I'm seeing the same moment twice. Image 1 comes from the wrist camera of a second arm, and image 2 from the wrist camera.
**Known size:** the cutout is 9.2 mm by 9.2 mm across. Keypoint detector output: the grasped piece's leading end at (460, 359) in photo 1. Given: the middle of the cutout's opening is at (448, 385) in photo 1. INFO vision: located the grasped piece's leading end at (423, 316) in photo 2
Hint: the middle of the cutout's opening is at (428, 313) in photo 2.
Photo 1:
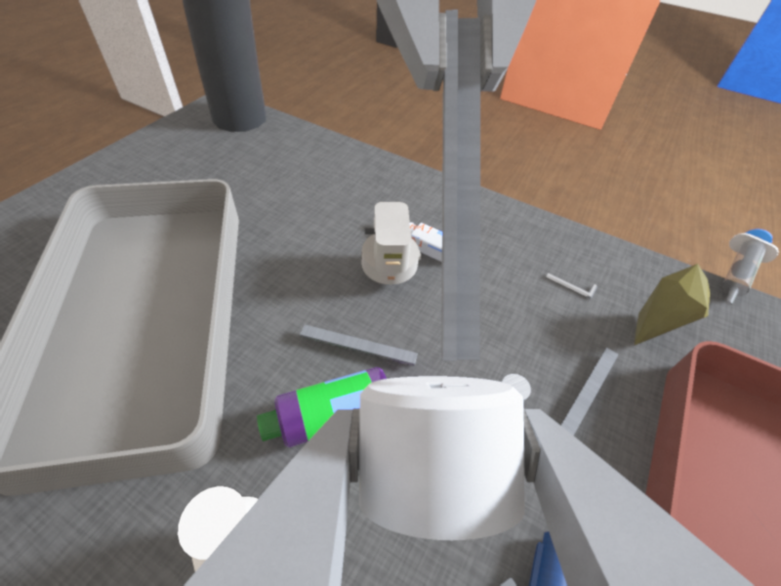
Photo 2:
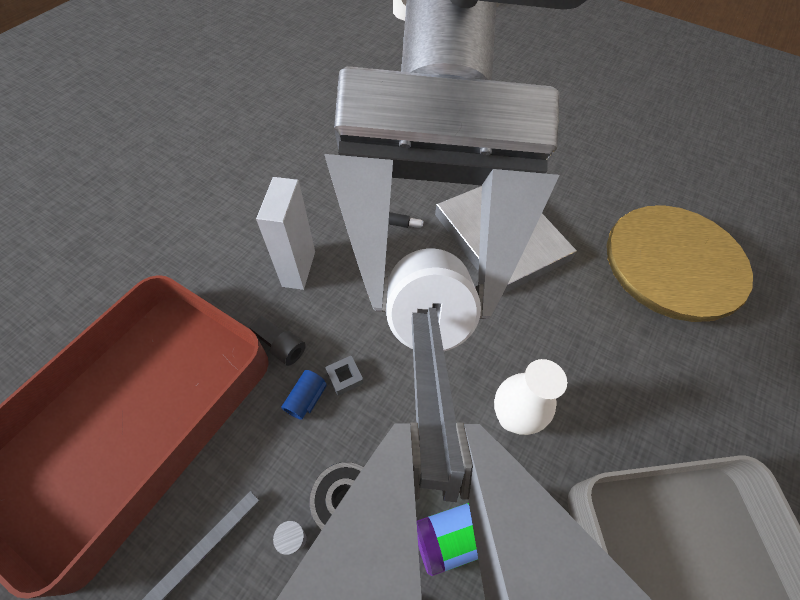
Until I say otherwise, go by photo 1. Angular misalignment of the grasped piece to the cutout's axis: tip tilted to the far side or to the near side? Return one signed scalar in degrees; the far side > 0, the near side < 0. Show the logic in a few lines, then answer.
Tip at (460, 359)
50 mm back along its center line: (461, 158)
If it were straight, that would be at (458, 159)
The difference has a component of 0.7 px to the near side
At about 1.5 px/mm, that's 0.7 / 1.5 = 0.5 mm
Its back end leans asin(0.5 / 50) = 1° that way, so its tip points to the far side
=> +1
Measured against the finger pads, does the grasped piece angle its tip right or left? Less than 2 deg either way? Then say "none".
none
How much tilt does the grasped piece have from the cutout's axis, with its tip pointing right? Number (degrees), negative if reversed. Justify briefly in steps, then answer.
Tip at (460, 359)
50 mm back along its center line: (461, 158)
If it were straight, that would be at (458, 159)
The difference has a component of 3.1 px right
At about 4.03 px/mm, that's 3.1 / 4.03 = 0.8 mm
Its back end leans asin(0.8 / 50) = 1° that way, so its tip points left
=> -1
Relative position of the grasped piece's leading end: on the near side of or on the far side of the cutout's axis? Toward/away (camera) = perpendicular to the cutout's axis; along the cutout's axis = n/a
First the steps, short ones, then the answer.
Photo 1: tip at (460, 359), cutout at (448, 385)
Photo 2: tip at (423, 316), cutout at (428, 313)
Let g be the gap along the axis, d the offset away from photo 1's camera, and s the offset to the right in photo 1
s ≈ 3.0 mm
In photo 1 it looks 6.2 mm out along the axis: 0.99 g + 0.14 d = 6.2
In photo 2 it looks 0.9 mm out along the axis: 0.44 g + 0.83 d - 0.35 s = 0.9
Solving: g = 6.4 mm, d = -1.0 mm
=> Near side
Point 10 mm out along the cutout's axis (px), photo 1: (447, 344)
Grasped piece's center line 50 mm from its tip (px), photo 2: (430, 390)
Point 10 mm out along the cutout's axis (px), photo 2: (430, 324)
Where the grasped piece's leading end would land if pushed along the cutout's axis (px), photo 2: (422, 309)
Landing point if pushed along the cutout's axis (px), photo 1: (460, 386)
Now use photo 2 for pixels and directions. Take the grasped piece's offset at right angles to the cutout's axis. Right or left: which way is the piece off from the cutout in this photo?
It's off to the left.
